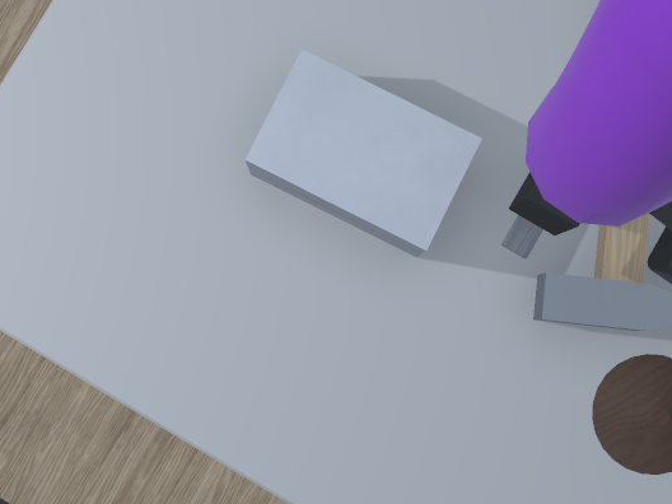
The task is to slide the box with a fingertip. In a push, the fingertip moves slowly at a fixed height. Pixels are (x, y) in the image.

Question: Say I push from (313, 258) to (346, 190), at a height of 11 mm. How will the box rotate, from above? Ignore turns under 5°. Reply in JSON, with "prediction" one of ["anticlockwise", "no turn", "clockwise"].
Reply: {"prediction": "no turn"}
